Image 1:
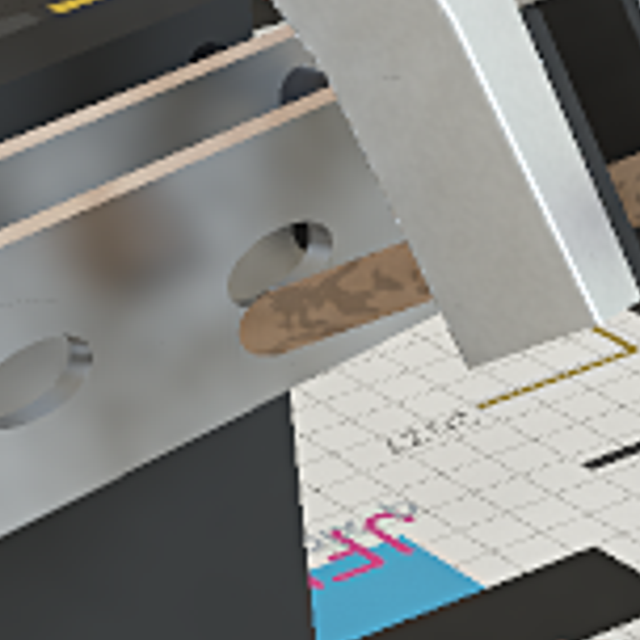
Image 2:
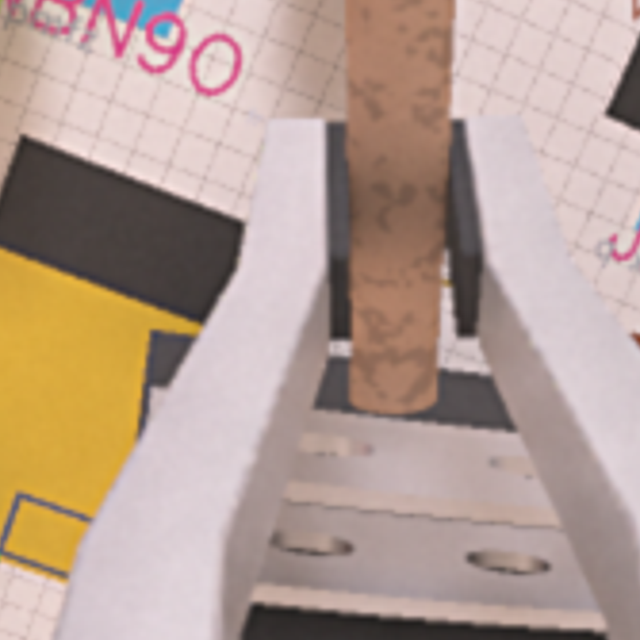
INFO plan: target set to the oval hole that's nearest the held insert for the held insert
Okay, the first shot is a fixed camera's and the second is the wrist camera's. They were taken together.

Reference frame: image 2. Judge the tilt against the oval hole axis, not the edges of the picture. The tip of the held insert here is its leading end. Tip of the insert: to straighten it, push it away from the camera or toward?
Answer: Toward

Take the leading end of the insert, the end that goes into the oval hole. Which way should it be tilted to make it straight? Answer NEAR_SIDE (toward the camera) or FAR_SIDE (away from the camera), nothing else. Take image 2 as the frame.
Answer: NEAR_SIDE

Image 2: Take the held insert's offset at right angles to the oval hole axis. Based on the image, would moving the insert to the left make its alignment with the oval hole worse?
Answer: No

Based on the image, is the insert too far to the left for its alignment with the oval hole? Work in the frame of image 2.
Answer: No

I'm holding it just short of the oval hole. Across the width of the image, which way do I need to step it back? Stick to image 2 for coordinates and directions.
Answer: To the left.

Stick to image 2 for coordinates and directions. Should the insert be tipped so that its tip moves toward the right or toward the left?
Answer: Its tip should move toward the left.

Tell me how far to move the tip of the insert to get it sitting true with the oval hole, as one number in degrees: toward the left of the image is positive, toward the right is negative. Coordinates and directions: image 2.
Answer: 7°

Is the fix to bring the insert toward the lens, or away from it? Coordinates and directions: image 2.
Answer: Toward the lens, 2 mm.

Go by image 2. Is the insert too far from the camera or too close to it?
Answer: Too far from the camera, by 2 mm.
